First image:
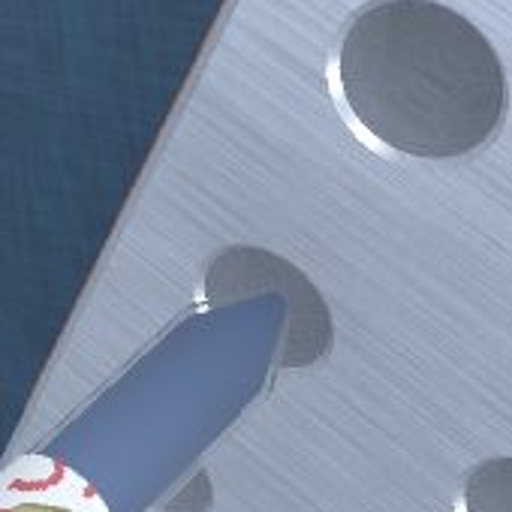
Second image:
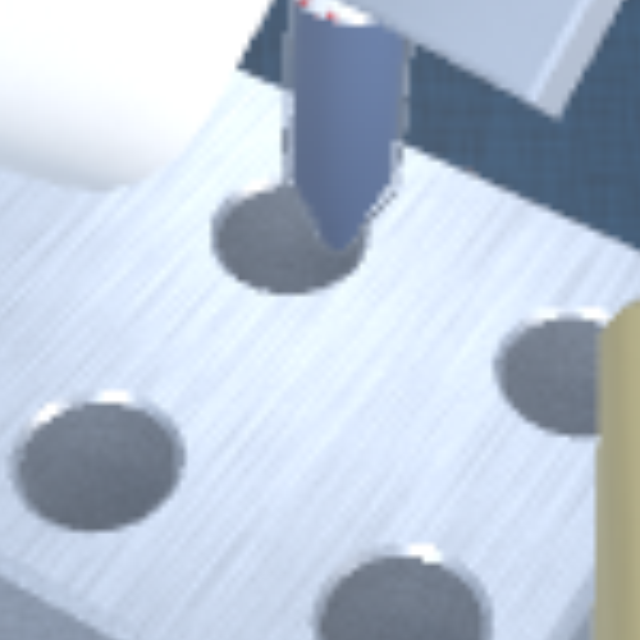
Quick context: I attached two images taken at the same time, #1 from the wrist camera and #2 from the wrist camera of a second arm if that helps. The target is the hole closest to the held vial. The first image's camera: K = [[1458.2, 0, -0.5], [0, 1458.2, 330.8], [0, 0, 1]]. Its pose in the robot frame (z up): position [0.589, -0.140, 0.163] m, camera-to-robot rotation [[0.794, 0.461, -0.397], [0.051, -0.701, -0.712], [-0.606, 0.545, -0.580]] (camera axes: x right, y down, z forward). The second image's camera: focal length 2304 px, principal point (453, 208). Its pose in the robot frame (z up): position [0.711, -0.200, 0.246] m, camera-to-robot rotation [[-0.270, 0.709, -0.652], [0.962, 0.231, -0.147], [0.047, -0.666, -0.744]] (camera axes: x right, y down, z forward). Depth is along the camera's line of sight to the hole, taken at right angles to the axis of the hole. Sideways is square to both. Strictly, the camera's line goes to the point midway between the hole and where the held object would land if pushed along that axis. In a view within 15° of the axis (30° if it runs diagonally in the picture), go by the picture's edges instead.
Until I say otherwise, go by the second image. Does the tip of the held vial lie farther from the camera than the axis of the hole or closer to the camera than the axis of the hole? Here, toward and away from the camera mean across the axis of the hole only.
closer
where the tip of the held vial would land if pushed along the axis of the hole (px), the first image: (295, 283)
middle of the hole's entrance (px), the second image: (289, 233)
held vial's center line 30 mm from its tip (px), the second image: (348, 50)
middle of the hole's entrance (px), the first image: (261, 313)
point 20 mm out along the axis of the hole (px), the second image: (288, 112)
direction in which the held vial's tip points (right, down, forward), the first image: [0.63, -0.51, 0.58]
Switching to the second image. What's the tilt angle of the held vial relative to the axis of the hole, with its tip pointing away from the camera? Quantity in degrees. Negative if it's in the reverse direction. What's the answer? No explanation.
-1
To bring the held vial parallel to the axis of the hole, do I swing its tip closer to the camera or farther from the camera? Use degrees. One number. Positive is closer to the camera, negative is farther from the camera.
-1
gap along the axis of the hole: 3.5 mm
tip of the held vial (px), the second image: (336, 245)
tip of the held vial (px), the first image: (279, 299)
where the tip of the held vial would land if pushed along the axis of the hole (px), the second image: (336, 265)
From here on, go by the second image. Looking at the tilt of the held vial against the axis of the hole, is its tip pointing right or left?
left
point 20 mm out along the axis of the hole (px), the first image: (168, 413)
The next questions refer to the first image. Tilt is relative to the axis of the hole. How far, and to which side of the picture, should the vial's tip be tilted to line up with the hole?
2° to the left
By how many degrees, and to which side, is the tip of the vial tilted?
2° to the right
